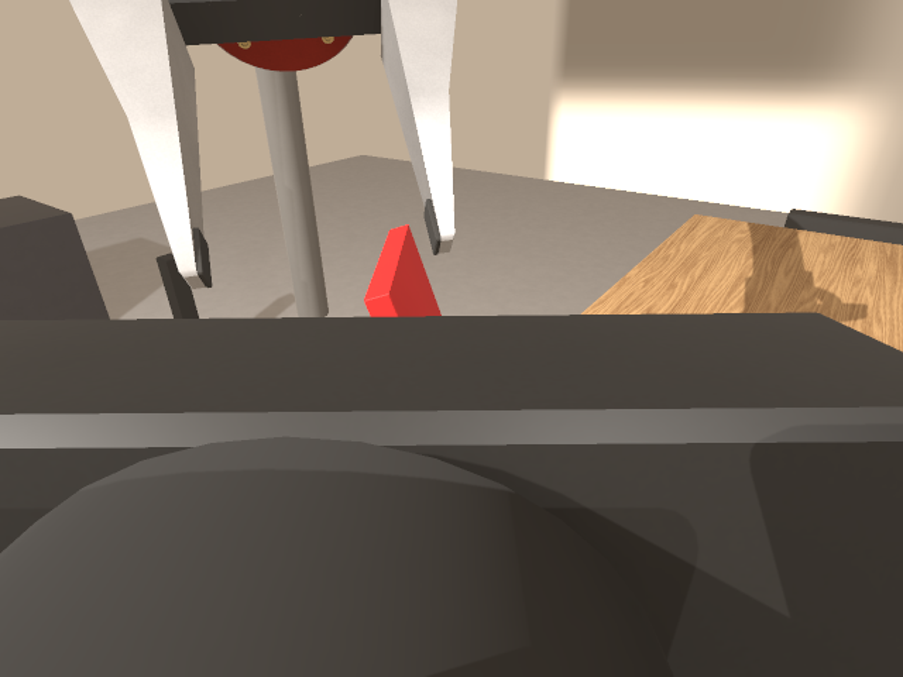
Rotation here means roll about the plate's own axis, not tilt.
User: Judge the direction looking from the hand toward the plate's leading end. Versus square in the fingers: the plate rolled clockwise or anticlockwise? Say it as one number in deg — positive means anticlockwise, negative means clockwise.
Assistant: 16.7
